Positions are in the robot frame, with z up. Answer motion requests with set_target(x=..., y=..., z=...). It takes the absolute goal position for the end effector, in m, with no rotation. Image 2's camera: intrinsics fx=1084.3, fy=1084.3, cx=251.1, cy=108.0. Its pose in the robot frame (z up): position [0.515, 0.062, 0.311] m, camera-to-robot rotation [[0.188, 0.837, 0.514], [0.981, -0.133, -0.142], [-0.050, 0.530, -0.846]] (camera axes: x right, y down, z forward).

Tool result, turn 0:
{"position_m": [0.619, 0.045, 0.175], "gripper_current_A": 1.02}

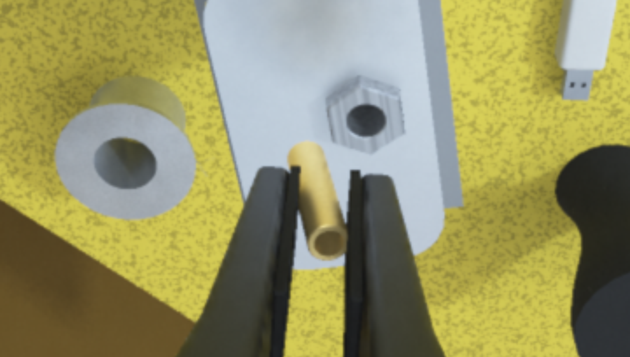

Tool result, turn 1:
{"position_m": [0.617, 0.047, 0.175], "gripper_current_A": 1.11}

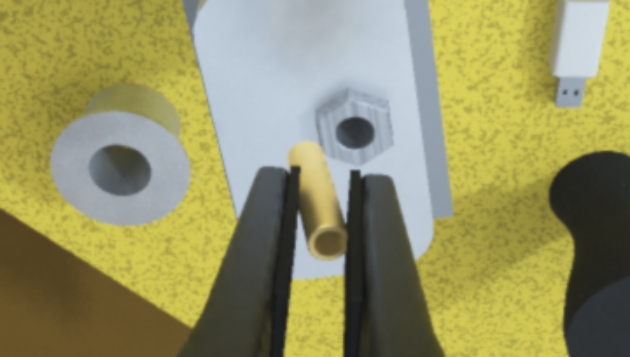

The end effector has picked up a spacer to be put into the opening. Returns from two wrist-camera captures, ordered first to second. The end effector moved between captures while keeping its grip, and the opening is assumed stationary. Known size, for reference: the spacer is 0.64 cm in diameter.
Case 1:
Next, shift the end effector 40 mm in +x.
set_target(x=0.657, y=0.047, z=0.175)
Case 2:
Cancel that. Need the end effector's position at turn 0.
[0.619, 0.045, 0.175]
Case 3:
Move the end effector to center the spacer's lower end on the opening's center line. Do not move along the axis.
set_target(x=0.623, y=0.055, z=0.175)
